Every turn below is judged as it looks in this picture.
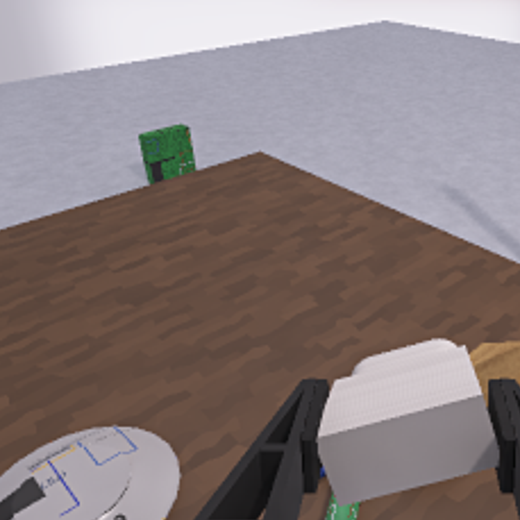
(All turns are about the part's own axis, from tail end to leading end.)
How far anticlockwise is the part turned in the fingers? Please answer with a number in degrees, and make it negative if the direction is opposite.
17
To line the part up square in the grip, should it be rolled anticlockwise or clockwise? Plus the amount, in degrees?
17° clockwise
